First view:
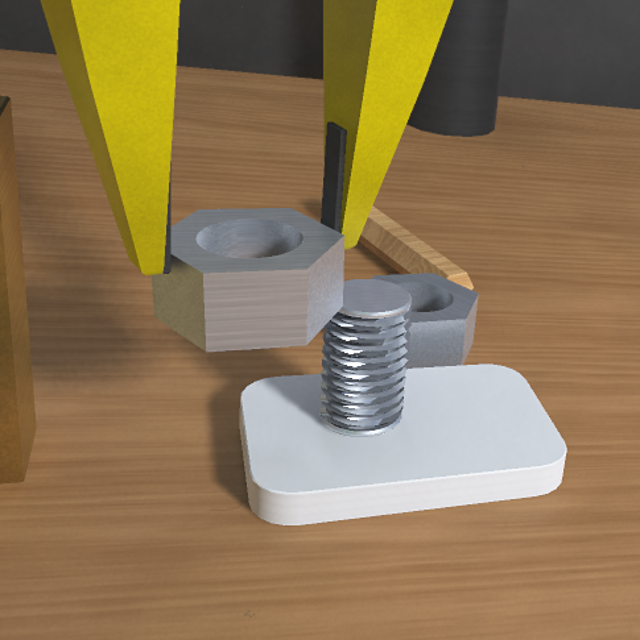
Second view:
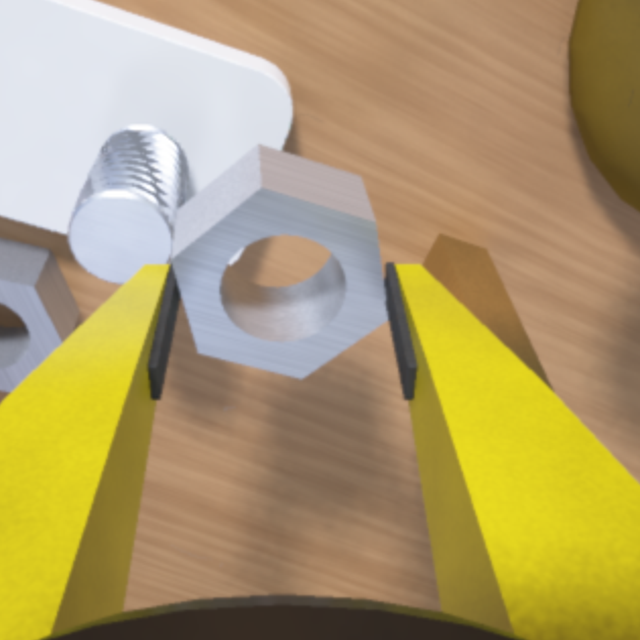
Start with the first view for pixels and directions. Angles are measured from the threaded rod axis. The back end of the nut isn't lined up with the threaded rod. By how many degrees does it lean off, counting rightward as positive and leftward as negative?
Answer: -2°

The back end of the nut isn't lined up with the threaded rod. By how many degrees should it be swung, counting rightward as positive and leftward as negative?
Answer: +2°

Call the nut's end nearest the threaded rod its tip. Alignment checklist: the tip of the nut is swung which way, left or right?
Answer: right

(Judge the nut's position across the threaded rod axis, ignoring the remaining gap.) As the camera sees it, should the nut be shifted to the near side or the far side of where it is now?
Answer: the far side

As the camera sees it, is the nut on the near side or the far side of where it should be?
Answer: the near side

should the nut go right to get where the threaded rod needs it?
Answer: yes

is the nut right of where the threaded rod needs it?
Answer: no
